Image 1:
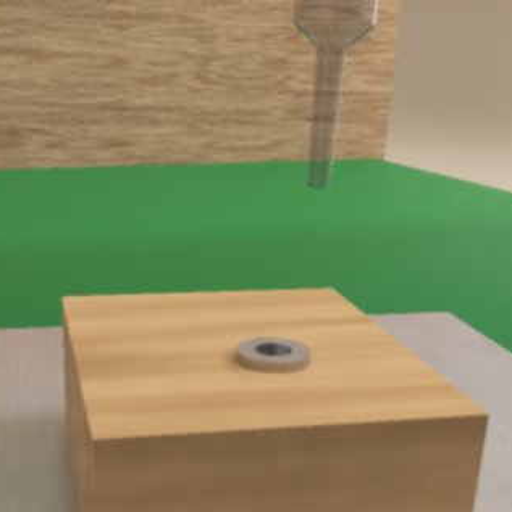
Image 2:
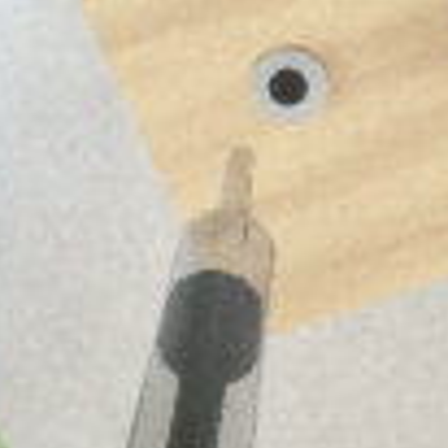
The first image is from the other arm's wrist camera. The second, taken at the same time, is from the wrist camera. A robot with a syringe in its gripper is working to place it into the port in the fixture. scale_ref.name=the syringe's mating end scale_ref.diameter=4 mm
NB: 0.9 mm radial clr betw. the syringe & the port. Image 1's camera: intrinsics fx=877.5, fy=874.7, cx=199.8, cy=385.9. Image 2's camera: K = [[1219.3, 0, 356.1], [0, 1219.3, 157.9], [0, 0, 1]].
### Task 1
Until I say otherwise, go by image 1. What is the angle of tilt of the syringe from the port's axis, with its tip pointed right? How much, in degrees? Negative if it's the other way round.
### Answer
-1

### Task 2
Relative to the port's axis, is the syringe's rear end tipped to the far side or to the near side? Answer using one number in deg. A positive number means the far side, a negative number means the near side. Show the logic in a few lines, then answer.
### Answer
If it were straight, the syringe would be seen about 81° from end-on
It's seen about 88° from end-on
Its rear end leans 88 - 81 = 7° to the far side, so its tip points to the near side
So: 7

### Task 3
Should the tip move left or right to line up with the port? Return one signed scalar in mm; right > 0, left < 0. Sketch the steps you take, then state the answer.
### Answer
Tip at [318, 187], port at [273, 349]
Gap along the axis ≈ 24.8 mm
Pushed straight in, it lands at [305, 350]
Its miss has a component of 32.1 px right
Scale that way ≈ 6.56 px/mm
Offset = 32.1 / 6.56 = 4.9 mm
So: -4.9

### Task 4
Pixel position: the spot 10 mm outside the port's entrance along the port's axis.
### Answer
[277, 286]

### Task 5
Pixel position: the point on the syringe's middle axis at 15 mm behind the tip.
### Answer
[328, 76]

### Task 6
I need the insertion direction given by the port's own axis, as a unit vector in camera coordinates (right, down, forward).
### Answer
[-0.03, 0.93, 0.38]

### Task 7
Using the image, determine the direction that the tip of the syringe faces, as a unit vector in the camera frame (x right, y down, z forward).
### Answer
[-0.06, 0.96, 0.26]

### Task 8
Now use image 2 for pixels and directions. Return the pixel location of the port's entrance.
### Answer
[288, 87]

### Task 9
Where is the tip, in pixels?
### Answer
[241, 156]

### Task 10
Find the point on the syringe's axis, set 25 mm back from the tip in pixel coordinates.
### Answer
[222, 269]

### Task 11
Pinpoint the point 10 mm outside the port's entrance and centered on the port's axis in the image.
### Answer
[285, 111]

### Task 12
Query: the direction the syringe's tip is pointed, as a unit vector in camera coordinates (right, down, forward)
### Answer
[0.00, -0.48, 0.88]

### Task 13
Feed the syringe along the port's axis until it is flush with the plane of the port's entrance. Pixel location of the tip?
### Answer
[254, 91]
